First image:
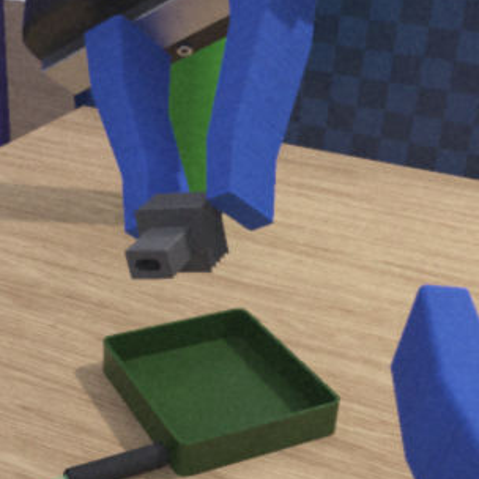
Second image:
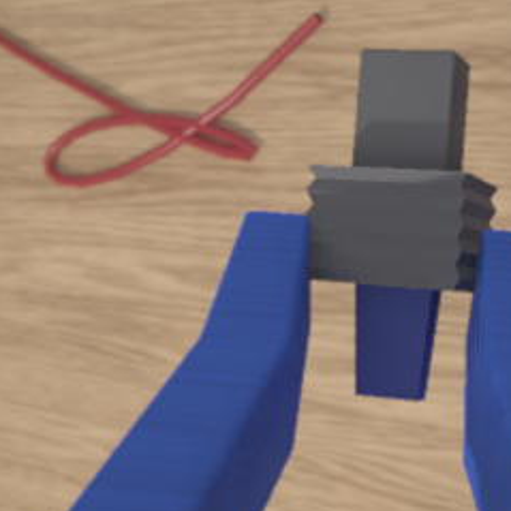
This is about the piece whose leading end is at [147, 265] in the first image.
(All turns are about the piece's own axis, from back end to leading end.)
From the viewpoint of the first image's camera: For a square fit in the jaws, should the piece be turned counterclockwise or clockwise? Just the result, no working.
Counterclockwise

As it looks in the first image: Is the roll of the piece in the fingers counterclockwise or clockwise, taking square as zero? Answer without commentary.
Clockwise
